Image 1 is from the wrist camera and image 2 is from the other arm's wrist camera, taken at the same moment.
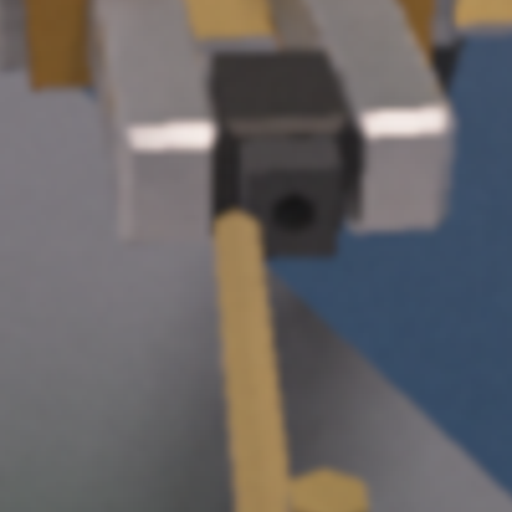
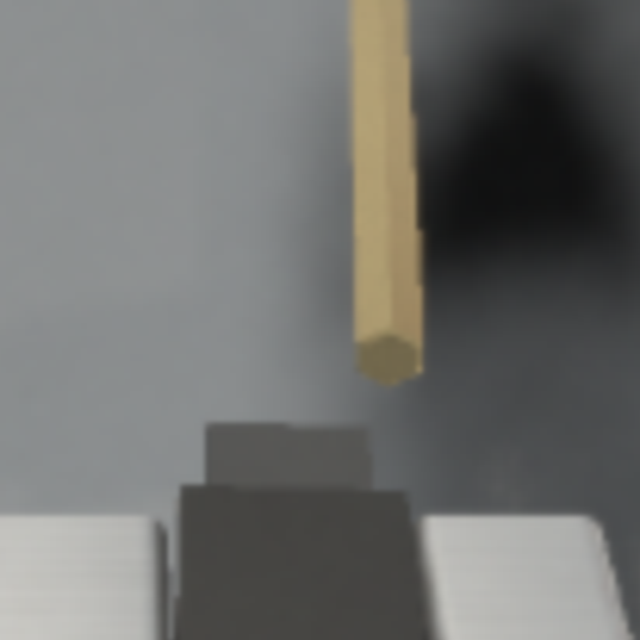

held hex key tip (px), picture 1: (235, 231)
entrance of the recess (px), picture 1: (292, 214)
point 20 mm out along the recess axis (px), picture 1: (318, 327)
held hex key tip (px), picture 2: (389, 360)
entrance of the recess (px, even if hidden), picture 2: (283, 491)
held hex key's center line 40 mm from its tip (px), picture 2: (378, 28)
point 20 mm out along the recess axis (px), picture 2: (275, 292)
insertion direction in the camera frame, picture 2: [-0.04, 0.62, -0.78]
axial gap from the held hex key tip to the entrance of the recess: 8.5 mm
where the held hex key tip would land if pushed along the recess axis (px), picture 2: (399, 449)
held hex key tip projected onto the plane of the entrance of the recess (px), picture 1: (226, 187)
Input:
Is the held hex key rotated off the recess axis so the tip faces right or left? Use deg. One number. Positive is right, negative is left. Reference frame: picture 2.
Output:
-2
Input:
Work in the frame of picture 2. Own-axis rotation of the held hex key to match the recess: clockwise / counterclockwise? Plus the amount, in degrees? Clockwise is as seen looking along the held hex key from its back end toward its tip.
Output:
counterclockwise, 2°
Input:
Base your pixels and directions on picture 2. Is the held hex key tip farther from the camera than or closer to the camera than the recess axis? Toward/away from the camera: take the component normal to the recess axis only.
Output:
closer
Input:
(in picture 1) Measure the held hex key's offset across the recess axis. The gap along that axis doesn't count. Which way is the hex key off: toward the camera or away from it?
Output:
Toward the camera, 4.4 mm.
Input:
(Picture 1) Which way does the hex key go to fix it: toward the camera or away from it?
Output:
Away from the camera, 4.4 mm.
